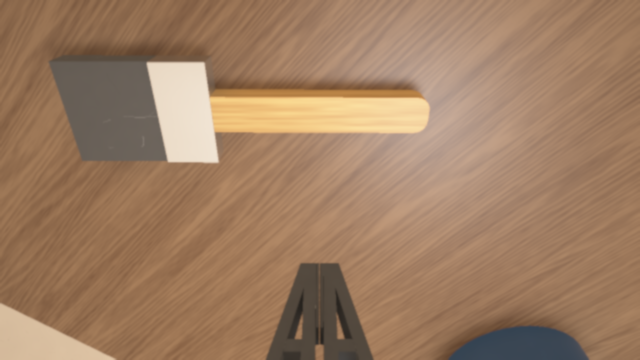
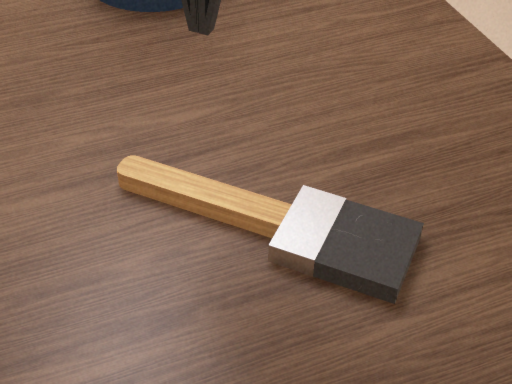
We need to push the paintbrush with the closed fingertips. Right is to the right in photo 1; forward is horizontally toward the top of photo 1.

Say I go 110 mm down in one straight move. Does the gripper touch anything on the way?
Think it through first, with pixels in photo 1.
Path of the gripper's tip: [319, 271] to [319, 121]
Height above the table: 112 mm to 2 mm
After 101 mm, a finger hits the paintbrush at [321, 132].
Answer: Yes
